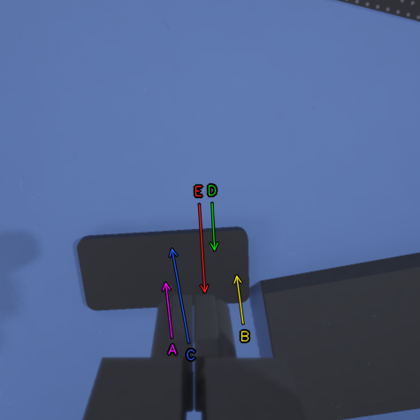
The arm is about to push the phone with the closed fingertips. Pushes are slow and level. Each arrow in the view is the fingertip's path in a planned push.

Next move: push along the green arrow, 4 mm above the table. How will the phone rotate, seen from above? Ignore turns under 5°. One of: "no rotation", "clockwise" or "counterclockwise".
clockwise
